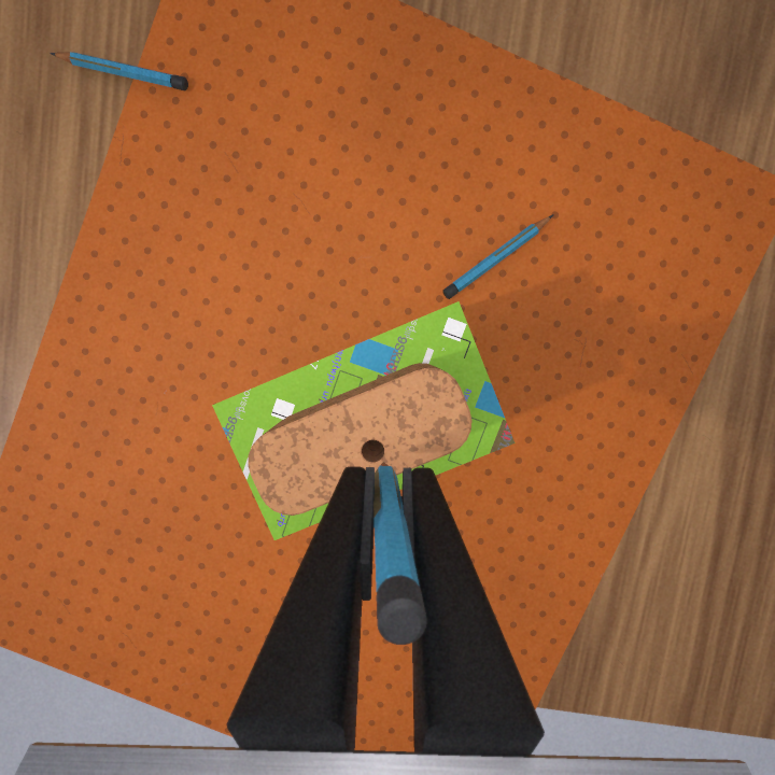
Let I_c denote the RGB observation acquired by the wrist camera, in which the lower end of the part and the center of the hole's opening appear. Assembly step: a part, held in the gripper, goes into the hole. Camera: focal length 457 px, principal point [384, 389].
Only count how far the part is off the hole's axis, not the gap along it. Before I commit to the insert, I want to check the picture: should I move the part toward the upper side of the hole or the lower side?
Move it toward the upper side in the picture.

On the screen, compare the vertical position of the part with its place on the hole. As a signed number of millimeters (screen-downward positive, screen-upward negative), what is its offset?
+2 mm

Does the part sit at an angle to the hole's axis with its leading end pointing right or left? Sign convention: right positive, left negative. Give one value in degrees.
-2

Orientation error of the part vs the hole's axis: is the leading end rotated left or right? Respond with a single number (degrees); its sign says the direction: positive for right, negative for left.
-2

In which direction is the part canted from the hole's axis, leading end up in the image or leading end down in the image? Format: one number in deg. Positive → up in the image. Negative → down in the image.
1
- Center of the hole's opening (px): [373, 451]
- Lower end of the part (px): [383, 463]
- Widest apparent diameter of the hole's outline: 23 px
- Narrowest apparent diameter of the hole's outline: 22 px
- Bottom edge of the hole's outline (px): [373, 462]
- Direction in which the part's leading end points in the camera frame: [-0.03, -0.12, 0.99]

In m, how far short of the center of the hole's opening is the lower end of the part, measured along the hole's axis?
Unclear when looking along the axis: roughly 0.002 to 0.020 m. A side view would settle it.
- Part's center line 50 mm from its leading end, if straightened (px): [382, 520]
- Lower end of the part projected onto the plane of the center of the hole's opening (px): [383, 456]
